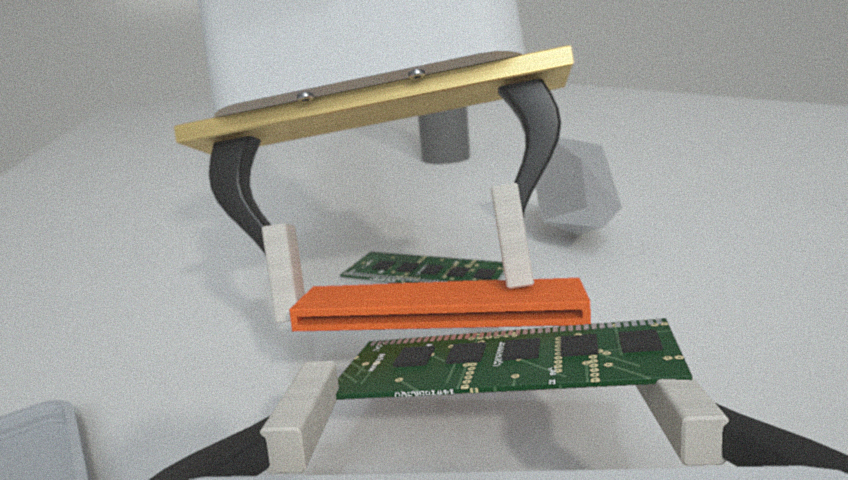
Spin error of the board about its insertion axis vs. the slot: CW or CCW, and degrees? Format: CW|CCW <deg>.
CCW 6
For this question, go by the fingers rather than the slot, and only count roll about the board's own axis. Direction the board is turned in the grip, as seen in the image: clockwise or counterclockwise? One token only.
counterclockwise
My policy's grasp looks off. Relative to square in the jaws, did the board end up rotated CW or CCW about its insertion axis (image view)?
CCW
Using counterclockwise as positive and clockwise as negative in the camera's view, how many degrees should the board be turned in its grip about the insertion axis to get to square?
-6°
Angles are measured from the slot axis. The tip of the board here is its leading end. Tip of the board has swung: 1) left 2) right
2
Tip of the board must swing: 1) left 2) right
1
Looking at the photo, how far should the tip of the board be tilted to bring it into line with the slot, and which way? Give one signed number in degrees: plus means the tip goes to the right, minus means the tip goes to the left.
-6°
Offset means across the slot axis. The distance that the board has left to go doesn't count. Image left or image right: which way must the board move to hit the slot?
Image left
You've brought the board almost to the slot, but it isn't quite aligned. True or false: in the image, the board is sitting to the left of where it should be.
False
